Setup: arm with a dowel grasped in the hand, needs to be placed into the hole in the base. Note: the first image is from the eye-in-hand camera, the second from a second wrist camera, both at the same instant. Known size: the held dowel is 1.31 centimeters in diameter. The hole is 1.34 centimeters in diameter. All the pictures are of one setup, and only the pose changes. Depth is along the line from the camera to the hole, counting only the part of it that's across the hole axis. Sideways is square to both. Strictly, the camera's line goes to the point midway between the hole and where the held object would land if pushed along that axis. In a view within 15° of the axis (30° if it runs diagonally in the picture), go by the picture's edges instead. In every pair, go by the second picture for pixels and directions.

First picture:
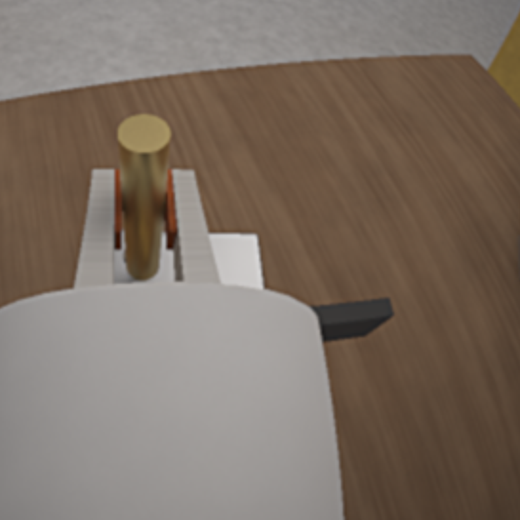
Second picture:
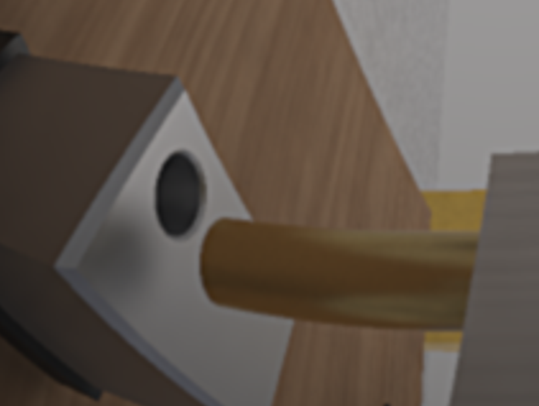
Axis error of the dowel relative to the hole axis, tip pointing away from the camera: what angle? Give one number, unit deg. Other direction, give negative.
+2
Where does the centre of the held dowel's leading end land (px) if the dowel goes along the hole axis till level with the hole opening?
(159, 247)

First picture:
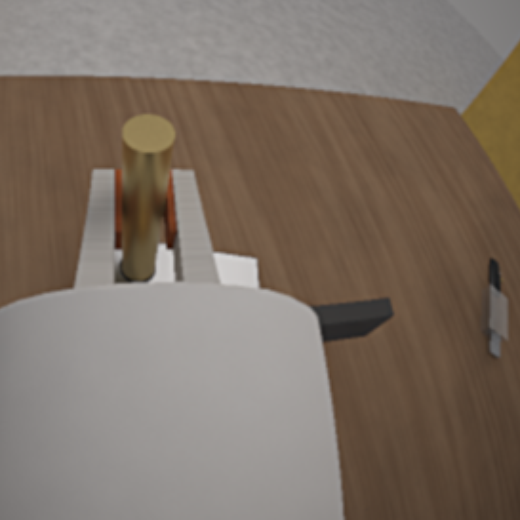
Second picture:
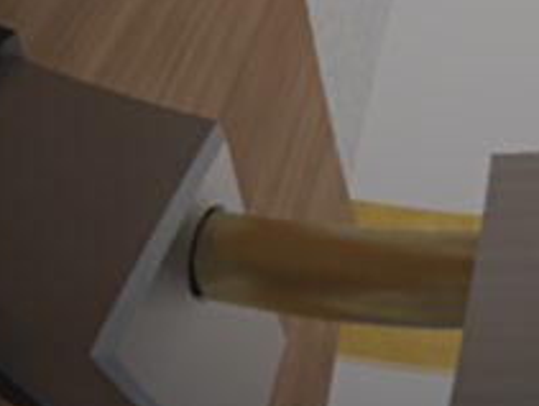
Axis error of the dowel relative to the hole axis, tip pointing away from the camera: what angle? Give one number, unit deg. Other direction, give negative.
+9
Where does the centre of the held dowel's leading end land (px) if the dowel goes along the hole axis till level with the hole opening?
(211, 253)
